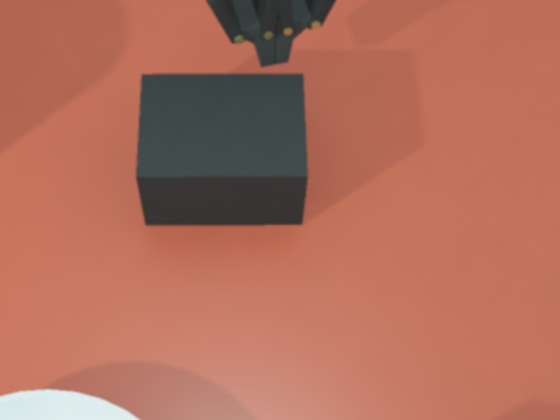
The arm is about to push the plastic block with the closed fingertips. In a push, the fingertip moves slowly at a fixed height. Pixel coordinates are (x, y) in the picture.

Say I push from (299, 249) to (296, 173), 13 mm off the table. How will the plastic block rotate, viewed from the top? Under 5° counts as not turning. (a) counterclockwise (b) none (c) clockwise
a
